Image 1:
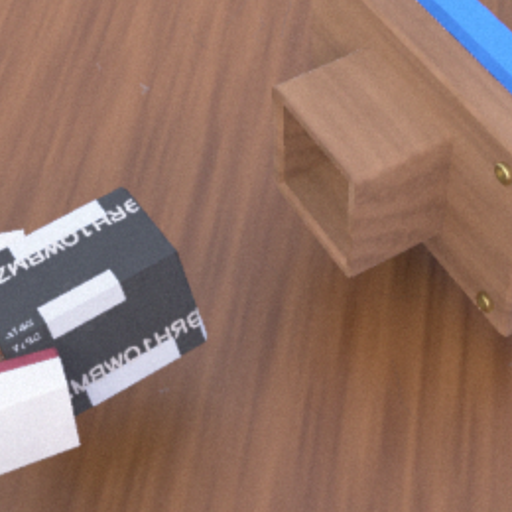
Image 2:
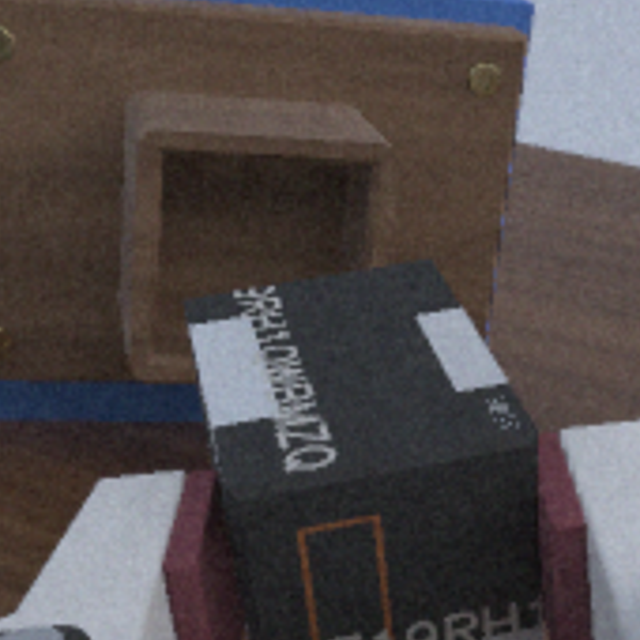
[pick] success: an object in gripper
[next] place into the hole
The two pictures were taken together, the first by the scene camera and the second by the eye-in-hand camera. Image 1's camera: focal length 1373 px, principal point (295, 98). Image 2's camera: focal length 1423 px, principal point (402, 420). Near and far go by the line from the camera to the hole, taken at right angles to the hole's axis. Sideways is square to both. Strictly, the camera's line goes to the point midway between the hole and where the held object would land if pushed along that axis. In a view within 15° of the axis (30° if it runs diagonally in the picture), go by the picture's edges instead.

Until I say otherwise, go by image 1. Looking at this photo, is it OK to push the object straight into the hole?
No. Swing the object's rear end 4° toward the top of the picture and 4° toward the viewer, pivoting on its leading end. Twist it 12° clockwise, as seen from its rear end. Shift the object 1.9 mm toward the top of the picture and 0.7 mm toward the viewer. Then slide it straight in.

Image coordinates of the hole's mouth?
(311, 182)

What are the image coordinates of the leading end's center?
(166, 261)

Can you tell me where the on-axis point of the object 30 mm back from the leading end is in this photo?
(12, 346)

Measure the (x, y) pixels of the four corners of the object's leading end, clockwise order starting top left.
(127, 189), (177, 251), (206, 334), (157, 271)

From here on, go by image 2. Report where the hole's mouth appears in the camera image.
(263, 264)

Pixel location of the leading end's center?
(320, 384)

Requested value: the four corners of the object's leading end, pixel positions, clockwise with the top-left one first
(191, 302), (422, 263), (437, 458), (225, 499)

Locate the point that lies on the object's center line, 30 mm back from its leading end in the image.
(393, 576)

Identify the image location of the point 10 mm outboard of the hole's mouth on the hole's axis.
(276, 293)

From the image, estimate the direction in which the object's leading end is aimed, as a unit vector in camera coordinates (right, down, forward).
[-0.23, -0.49, 0.84]

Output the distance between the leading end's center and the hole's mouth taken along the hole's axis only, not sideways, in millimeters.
30.5 mm

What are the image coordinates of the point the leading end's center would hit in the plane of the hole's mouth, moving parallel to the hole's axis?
(271, 279)

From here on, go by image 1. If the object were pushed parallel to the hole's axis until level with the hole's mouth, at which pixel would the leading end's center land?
(314, 192)
